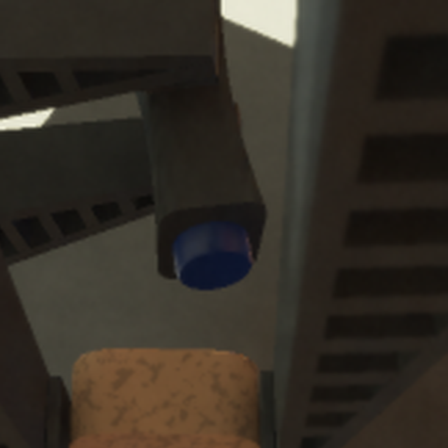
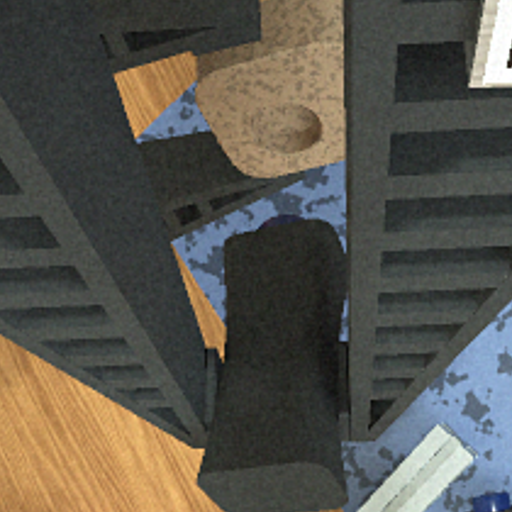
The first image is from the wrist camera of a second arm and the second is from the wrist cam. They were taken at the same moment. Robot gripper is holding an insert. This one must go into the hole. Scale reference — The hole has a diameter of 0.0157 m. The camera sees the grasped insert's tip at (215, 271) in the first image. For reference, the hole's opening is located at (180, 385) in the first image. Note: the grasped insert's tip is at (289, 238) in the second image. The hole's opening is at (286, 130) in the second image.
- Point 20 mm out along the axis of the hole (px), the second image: (287, 204)
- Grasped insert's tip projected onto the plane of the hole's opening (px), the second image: (287, 153)
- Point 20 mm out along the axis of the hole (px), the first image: (181, 293)
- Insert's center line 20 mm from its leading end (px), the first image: (199, 185)
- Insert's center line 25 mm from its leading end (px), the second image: (283, 327)
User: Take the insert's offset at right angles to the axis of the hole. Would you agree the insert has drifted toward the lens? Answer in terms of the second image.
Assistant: No
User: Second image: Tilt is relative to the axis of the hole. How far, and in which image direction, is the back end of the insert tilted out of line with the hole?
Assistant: 3° to the left
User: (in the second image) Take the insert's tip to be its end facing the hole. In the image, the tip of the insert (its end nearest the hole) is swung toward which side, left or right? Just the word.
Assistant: right
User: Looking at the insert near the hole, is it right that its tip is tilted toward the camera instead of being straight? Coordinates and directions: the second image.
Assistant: No
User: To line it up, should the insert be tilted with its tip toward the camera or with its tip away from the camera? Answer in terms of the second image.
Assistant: Tilt it 8° with its tip toward the camera.
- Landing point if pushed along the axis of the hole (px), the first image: (216, 381)
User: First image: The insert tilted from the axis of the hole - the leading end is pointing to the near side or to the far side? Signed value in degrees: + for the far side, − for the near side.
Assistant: 1
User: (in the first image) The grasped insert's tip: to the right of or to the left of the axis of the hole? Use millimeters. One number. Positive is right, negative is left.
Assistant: 6.9
